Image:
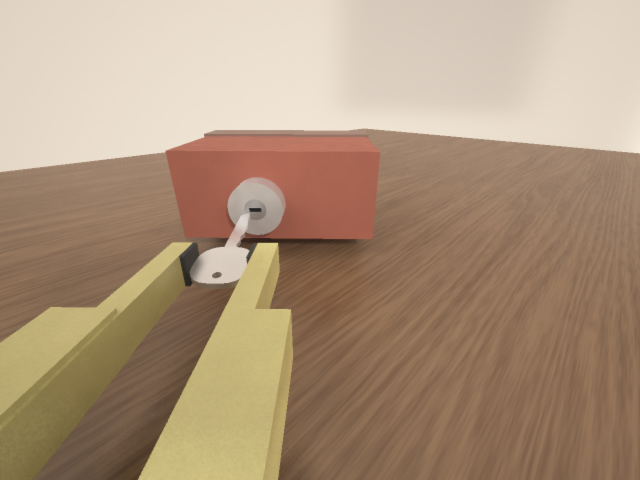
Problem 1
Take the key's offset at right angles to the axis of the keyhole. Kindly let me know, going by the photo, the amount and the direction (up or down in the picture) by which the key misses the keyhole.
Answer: Down, 3 mm

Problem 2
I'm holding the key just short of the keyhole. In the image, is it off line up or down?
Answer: down

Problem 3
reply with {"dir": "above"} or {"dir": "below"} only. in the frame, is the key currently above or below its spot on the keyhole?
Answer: {"dir": "below"}

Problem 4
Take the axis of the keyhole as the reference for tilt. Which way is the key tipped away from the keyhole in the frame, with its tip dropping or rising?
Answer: rising

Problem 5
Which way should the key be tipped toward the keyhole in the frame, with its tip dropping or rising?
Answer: dropping

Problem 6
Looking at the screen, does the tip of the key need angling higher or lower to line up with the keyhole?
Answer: Lower

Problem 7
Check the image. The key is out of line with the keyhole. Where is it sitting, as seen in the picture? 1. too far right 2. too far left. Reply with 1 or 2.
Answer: 2
